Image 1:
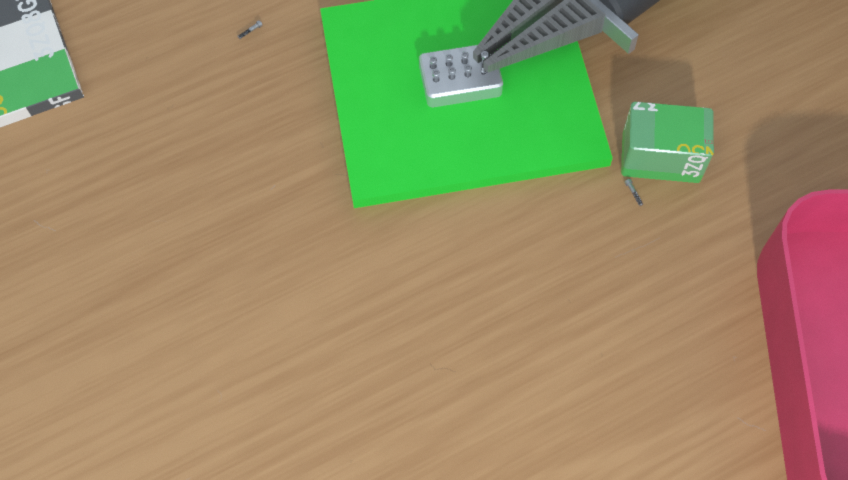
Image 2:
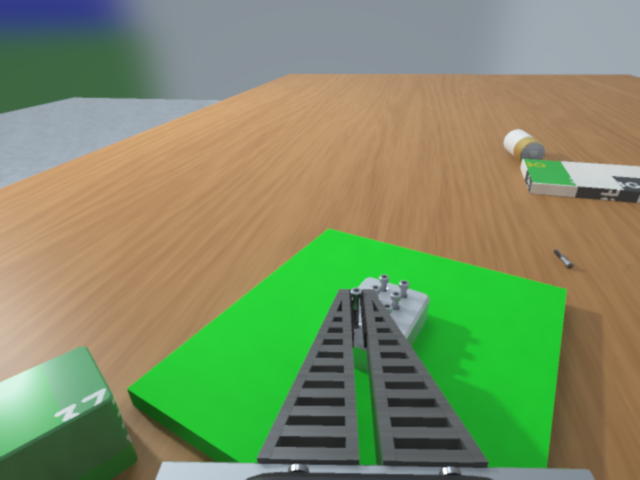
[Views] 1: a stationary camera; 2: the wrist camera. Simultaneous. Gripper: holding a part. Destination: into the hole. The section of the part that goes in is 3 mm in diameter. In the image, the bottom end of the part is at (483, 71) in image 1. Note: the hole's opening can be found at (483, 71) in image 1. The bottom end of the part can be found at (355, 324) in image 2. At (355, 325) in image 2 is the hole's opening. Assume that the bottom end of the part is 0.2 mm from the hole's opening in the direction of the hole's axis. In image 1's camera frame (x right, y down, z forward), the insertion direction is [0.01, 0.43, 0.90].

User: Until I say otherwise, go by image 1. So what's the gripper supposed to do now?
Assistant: It's lined up and straight, so slide it straight in.
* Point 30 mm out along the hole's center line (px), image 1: (485, 42)
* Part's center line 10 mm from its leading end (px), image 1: (484, 61)
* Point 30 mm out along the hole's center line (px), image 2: (357, 266)
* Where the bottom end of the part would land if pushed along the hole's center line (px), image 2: (355, 325)
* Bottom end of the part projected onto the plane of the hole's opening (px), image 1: (483, 71)

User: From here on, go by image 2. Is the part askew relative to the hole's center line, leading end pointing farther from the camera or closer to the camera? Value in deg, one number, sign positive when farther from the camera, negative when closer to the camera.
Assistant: 0
